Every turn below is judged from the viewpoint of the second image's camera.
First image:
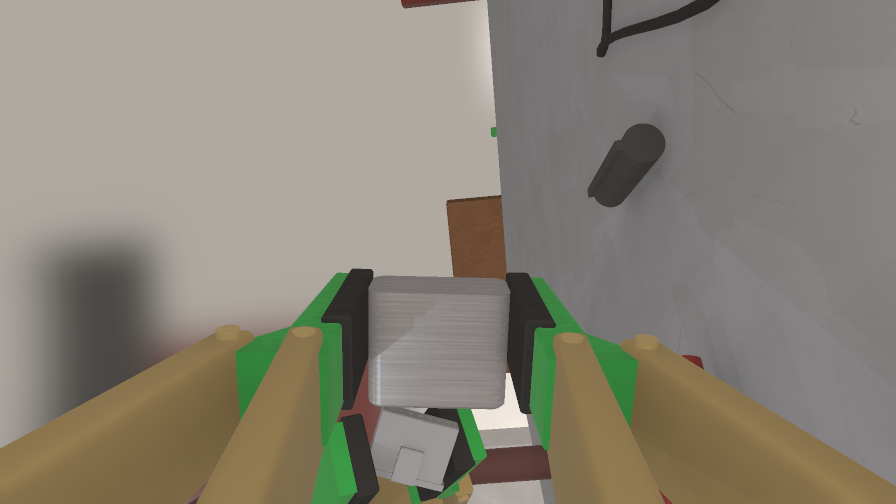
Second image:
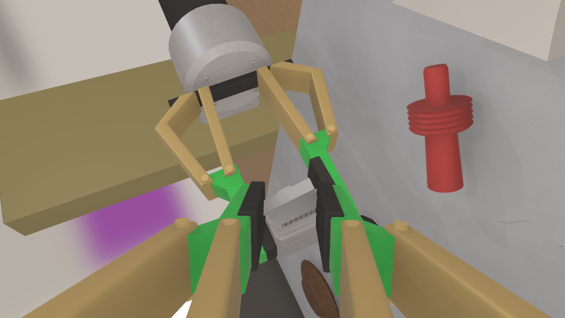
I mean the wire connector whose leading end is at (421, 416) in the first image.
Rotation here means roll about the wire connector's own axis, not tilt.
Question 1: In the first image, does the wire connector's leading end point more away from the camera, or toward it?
toward

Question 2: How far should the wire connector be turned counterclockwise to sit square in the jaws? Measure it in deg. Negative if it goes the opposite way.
-21.8

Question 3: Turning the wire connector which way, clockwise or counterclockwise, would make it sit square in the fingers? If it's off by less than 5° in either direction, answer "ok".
clockwise
